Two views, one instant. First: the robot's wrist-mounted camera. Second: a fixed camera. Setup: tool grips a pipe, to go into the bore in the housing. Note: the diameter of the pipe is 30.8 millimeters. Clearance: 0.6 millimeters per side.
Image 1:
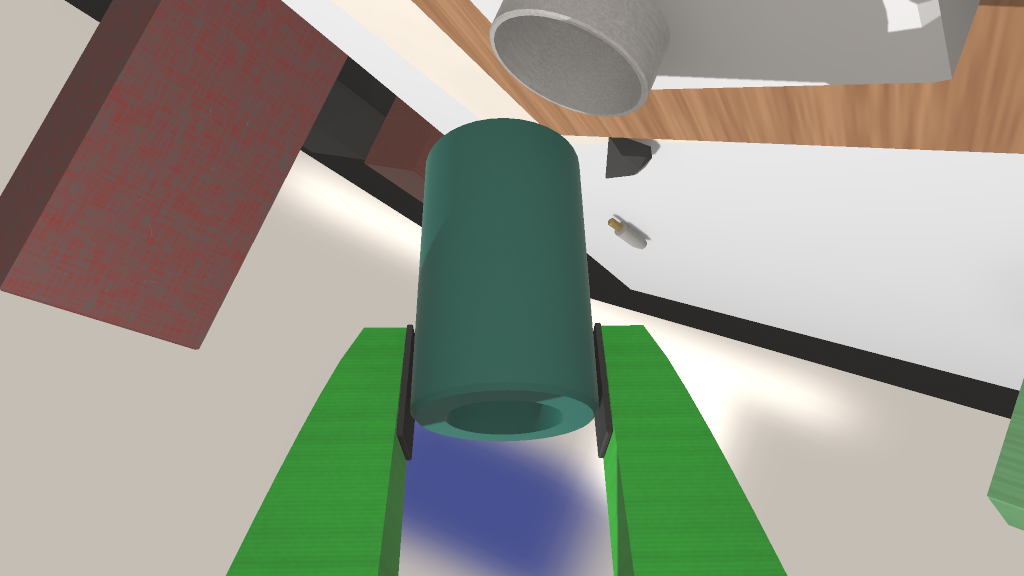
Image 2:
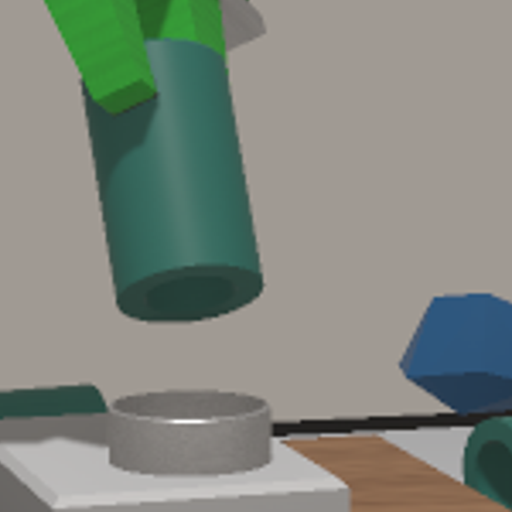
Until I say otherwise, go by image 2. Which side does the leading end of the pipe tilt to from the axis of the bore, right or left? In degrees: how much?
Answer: Right, 7°
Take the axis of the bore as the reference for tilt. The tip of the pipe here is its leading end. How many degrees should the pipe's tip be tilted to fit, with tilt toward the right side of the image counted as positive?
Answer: -7°
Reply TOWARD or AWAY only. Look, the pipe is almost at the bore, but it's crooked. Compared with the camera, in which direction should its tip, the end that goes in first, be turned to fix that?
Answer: AWAY
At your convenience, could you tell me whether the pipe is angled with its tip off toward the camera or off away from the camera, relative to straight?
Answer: Toward
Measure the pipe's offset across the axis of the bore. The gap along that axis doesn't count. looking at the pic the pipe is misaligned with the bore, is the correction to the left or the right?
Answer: to the left
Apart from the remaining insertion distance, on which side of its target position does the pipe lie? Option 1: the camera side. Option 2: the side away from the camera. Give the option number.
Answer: 1
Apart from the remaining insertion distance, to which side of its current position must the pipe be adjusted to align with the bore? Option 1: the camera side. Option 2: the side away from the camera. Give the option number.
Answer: 2
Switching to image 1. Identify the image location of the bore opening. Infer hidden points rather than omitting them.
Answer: (566, 69)
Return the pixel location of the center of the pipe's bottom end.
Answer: (502, 172)
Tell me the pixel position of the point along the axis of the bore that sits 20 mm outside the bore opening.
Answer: (527, 156)
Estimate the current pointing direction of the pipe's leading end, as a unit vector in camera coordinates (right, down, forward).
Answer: [-0.01, -0.88, 0.47]
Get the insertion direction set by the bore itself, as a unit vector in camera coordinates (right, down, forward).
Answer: [0.40, -0.91, 0.13]
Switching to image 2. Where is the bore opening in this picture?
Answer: (188, 404)
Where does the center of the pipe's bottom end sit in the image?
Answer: (190, 294)
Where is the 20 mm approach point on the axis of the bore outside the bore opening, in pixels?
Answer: (186, 310)
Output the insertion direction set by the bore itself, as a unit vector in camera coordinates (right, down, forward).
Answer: [-0.02, 0.95, 0.31]
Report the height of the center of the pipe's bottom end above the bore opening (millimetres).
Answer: 24.0 mm
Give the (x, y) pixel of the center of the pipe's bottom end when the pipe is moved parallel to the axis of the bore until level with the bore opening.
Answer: (193, 408)
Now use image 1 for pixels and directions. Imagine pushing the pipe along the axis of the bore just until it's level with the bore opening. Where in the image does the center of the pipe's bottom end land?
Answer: (549, 70)
